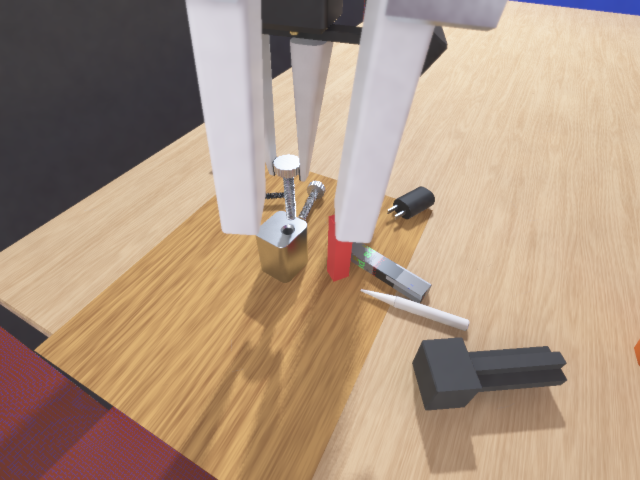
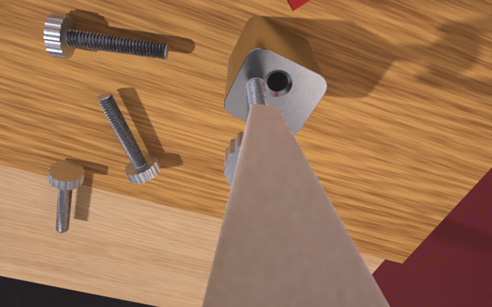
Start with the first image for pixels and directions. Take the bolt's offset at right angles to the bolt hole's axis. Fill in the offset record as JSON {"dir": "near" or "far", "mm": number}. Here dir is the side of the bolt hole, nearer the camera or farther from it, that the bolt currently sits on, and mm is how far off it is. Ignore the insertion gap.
{"dir": "far", "mm": 10.1}

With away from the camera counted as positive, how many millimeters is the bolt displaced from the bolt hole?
10.1 mm

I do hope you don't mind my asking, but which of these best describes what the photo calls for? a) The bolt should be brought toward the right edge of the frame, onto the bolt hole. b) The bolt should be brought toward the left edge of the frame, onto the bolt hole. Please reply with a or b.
b
